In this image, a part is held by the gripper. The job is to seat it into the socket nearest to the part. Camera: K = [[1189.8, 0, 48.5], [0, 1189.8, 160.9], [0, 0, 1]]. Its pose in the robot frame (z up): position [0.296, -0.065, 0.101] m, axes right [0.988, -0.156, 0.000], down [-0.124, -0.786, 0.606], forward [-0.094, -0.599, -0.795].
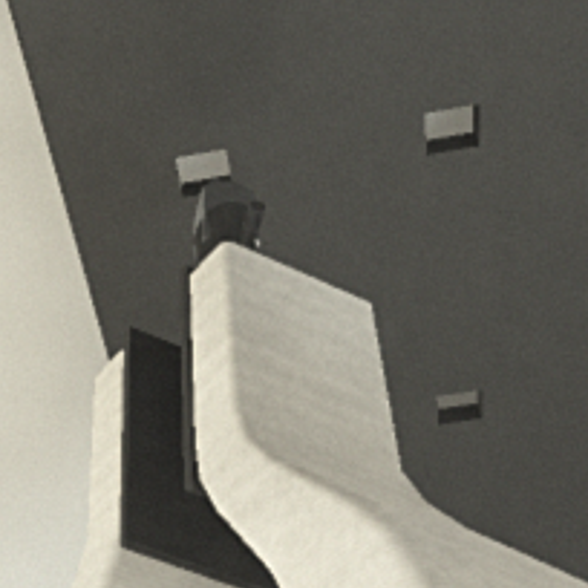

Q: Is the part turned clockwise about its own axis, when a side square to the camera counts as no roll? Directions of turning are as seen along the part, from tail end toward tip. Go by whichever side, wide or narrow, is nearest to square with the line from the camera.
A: Yes
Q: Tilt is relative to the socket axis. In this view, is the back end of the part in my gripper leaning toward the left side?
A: Yes
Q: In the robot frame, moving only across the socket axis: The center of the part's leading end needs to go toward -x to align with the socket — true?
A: Yes
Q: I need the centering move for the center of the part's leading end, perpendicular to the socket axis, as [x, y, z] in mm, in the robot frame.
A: [-1.4, -2.1, 0.0]
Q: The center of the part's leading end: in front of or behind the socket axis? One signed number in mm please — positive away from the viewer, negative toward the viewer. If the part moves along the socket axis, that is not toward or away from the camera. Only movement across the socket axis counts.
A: -2.1
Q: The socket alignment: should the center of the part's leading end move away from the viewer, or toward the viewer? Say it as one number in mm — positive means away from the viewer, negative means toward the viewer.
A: 2.1
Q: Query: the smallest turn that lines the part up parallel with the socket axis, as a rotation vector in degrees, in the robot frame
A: [-4, 4, 0]
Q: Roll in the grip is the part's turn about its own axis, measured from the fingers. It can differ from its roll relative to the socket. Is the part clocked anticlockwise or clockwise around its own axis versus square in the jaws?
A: Anticlockwise
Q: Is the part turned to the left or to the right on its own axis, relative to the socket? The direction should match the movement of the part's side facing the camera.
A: Right
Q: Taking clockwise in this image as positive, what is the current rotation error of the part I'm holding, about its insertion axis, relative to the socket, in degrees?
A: +19°
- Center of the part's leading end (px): (222, 187)
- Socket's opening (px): (204, 173)
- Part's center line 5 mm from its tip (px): (224, 222)
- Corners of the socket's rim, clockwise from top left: (174, 158), (226, 149), (233, 189), (182, 197)
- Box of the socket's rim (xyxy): [174, 149, 233, 197]
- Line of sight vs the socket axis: 39 degrees
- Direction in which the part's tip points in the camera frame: [0.06, -0.66, 0.74]
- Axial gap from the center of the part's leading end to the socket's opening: 5.2 mm
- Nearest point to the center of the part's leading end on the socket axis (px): (209, 205)
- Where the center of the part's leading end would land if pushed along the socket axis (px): (216, 156)
